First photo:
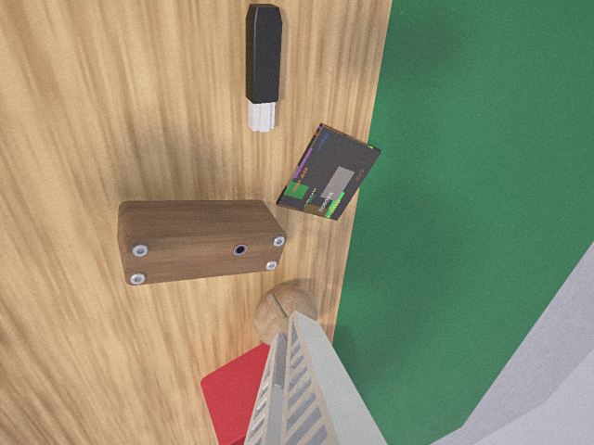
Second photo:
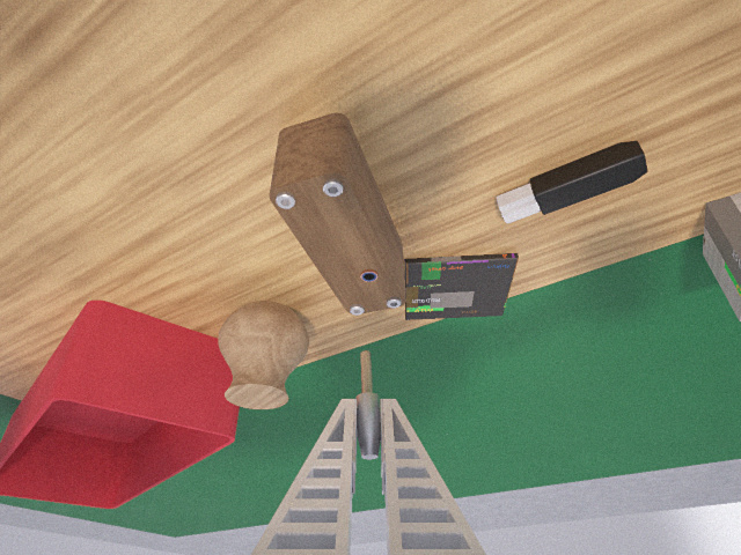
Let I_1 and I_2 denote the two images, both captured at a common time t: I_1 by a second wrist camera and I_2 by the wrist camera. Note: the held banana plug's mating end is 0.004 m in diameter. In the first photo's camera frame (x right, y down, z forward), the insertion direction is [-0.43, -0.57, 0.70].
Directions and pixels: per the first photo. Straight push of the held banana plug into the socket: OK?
No. Swing the held banana plug's tail end 2 degrees left, pivoting on its tip. Move the held banana plug 2.0 mm left and 5.3 mm toward the camera. Then guide it straight in.
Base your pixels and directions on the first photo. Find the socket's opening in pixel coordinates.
(240, 249)
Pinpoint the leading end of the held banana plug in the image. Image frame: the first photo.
(269, 295)
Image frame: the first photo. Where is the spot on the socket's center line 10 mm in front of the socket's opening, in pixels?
(246, 262)
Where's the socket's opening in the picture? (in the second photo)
(369, 276)
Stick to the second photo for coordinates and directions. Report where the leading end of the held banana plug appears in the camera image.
(365, 352)
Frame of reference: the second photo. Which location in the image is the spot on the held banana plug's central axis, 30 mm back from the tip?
(369, 430)
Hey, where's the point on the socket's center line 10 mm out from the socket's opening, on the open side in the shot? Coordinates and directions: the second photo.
(369, 296)
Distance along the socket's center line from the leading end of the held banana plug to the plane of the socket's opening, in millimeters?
32.0 mm
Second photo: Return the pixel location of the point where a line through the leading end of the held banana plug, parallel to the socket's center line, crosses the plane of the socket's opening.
(365, 284)
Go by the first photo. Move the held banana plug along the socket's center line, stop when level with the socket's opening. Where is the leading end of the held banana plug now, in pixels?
(246, 254)
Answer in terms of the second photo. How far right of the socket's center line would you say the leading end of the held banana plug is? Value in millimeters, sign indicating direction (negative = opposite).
-1.8
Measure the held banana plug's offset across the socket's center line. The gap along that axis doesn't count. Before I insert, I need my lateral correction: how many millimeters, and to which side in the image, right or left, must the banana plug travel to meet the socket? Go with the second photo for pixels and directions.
1.8 mm, right
